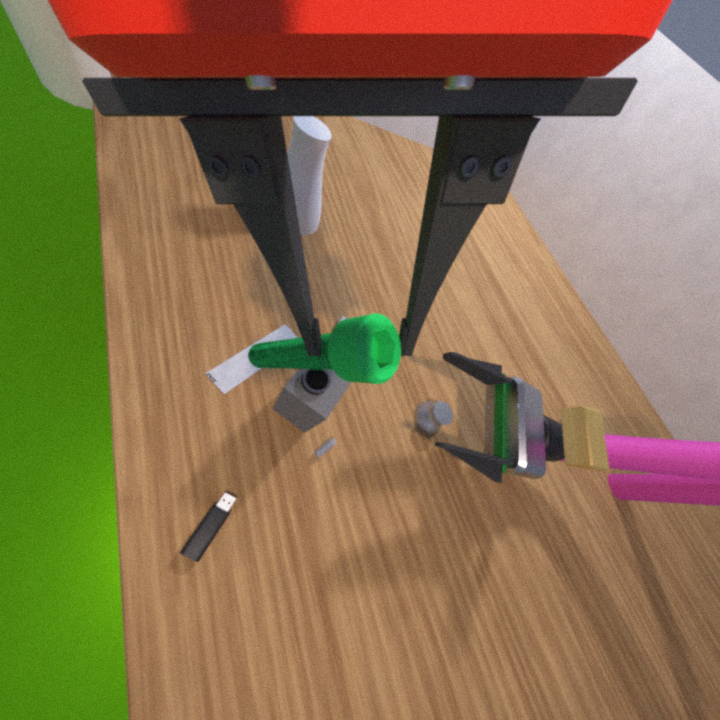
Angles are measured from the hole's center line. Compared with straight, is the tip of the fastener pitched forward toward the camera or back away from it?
The tip is pitched back away from the camera.
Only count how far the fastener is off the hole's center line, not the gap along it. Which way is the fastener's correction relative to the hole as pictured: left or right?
Right
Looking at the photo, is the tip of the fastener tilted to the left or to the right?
To the left.
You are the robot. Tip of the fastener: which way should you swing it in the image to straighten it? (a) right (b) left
a
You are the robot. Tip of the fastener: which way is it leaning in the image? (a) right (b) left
b
